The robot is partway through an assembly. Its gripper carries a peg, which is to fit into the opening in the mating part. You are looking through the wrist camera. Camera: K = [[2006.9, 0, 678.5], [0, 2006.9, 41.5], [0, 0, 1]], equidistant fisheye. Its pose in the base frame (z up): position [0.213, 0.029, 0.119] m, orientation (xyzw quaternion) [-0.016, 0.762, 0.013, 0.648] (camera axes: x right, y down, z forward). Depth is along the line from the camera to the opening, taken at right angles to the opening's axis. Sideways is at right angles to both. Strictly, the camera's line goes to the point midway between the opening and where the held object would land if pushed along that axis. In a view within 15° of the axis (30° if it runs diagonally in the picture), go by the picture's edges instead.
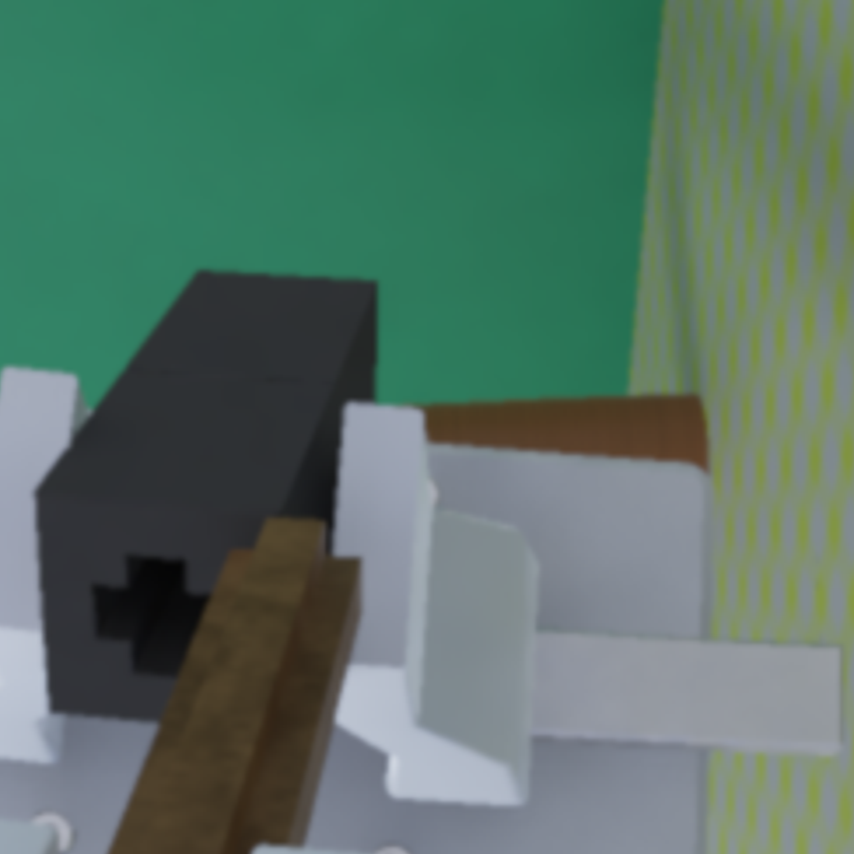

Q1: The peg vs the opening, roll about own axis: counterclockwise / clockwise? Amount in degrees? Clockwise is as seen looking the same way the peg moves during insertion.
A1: 0°
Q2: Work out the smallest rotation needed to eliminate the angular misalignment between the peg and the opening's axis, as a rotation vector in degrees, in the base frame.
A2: [0, 0, 1]
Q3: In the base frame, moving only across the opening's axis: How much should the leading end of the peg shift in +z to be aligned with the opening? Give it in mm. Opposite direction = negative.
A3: 10
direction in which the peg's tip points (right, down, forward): [-0.04, -0.18, 0.98]
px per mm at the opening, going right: 14.3
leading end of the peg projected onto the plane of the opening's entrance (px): (299, 572)
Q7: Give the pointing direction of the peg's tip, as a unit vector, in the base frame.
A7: [0.98, -0.14, -0.12]
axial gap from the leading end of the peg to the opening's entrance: 1 mm
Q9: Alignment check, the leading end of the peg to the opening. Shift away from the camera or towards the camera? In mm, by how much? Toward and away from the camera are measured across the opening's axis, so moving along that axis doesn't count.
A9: away, 8 mm
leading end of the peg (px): (297, 579)
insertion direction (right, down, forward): [-0.03, -0.16, 0.99]
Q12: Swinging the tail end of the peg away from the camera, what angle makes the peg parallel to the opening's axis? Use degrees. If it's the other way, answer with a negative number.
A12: -1
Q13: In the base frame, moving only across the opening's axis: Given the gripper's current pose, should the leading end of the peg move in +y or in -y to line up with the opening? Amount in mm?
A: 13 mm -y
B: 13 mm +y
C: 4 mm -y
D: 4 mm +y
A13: D
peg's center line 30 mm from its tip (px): (221, 811)
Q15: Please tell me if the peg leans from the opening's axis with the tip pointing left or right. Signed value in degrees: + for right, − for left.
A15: -1
